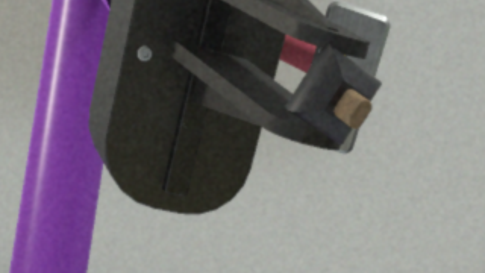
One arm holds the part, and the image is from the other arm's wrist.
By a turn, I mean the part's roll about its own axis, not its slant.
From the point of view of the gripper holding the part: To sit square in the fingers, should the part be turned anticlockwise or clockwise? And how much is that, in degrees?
18 degrees clockwise

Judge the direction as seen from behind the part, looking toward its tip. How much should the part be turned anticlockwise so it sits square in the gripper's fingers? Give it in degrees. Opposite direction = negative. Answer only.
-18
